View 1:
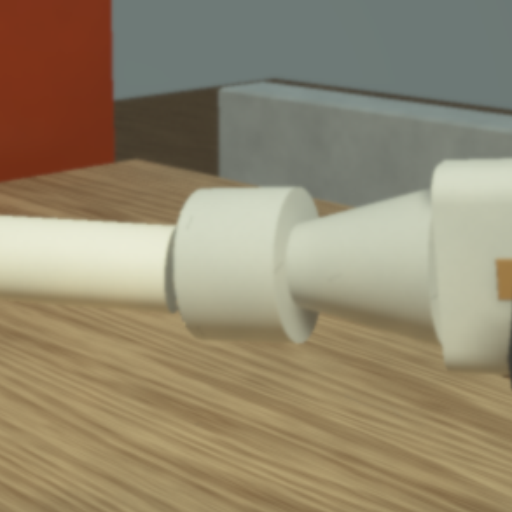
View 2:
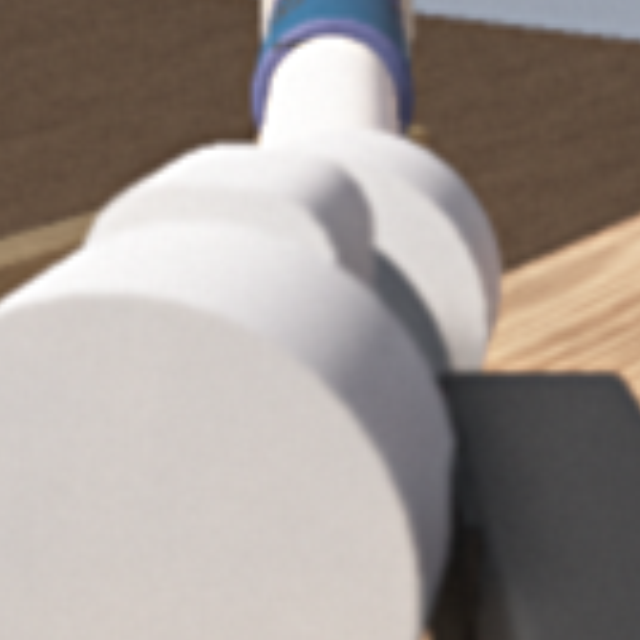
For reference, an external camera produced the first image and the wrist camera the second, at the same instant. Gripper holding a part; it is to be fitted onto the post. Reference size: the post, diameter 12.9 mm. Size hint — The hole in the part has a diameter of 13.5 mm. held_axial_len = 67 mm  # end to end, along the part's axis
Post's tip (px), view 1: (175, 269)
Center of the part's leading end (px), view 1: (202, 264)
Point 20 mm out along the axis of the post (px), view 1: (312, 279)
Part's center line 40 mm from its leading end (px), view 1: (479, 266)
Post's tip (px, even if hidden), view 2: (326, 274)
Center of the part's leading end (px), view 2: (348, 280)
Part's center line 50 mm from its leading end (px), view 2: (204, 471)
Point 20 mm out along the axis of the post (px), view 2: (323, 362)
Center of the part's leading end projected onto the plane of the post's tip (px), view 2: (348, 266)
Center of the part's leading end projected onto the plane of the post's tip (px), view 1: (178, 262)
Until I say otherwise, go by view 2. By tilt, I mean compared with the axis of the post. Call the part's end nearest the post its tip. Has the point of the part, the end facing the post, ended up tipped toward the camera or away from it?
Away from it
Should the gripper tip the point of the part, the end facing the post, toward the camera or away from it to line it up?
Toward the camera
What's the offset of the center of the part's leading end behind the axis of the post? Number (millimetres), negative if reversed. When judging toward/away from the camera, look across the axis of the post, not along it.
-1
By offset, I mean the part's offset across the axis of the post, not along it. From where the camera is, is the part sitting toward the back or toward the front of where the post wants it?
front
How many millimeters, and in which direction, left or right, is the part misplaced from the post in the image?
2 mm, right
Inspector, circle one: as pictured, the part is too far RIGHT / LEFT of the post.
Right
